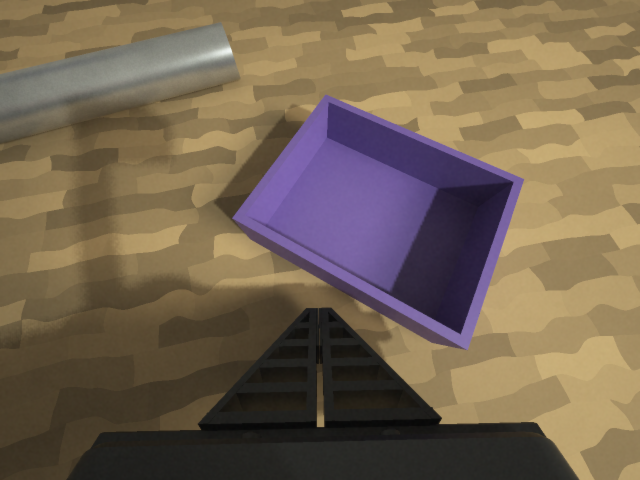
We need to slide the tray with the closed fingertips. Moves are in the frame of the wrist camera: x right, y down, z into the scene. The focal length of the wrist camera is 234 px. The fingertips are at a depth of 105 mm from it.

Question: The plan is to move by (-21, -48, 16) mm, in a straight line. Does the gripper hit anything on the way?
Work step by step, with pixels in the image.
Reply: Path of the gripper's tip: (318, 317) to (277, 213)
Height above the table: 14 mm to 14 mm
After 19 mm, a finger hits the tray at (313, 267).
Answer: Yes

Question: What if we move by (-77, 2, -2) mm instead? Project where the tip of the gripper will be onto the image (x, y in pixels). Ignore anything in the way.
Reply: (144, 323)
